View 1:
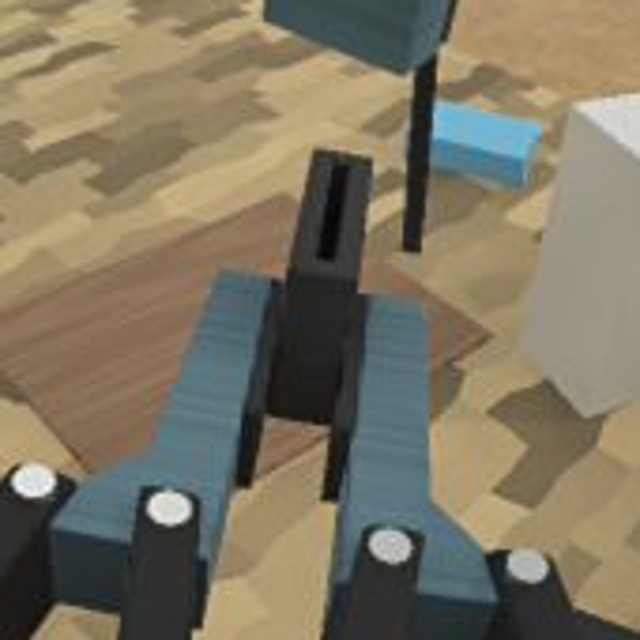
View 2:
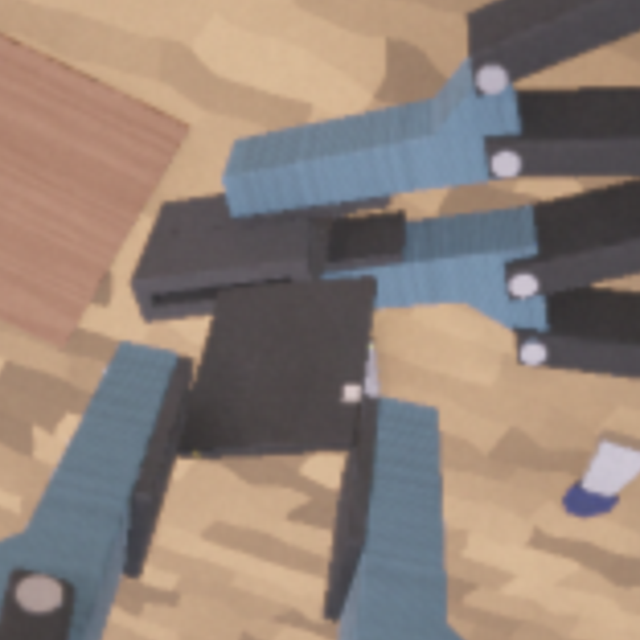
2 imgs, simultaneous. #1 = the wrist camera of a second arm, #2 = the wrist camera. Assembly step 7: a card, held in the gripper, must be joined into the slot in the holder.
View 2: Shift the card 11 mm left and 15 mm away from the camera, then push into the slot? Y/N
No. Tilt the card's rear end 7° towards the camera, pivoting on its leading end. Then make that move, and slide it straight in.
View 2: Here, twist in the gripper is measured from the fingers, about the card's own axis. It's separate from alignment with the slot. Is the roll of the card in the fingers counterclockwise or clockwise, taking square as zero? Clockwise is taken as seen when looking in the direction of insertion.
counterclockwise
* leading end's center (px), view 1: (413, 198)
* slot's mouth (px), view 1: (334, 207)
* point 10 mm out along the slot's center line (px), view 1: (345, 143)
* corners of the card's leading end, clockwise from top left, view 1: (407, 150), (424, 151), (420, 255), (401, 253)
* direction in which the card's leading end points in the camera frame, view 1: [-0.02, 0.84, 0.55]
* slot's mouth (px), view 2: (221, 293)
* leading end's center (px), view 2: (297, 286)
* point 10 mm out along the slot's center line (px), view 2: (210, 330)
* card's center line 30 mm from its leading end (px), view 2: (265, 440)
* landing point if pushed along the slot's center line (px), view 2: (308, 236)
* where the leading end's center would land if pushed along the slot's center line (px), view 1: (393, 292)
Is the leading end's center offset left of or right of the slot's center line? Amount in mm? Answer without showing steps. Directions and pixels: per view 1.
right, 9 mm
